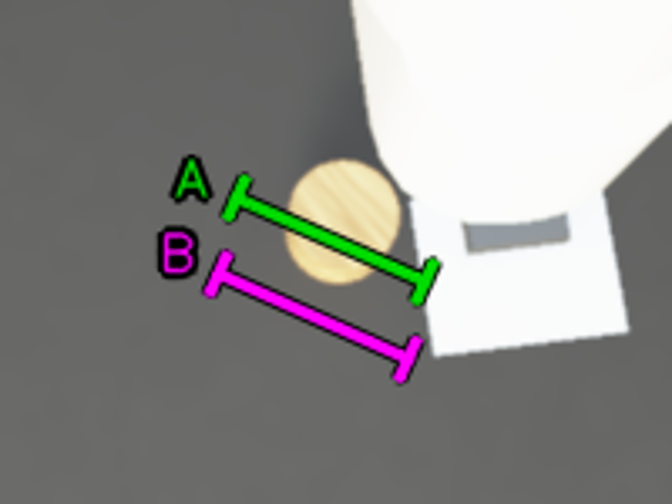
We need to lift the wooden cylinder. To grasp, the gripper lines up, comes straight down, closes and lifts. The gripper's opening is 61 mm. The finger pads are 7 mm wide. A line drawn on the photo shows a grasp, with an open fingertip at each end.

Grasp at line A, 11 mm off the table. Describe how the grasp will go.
It's held firmly, and lifts cleanly.
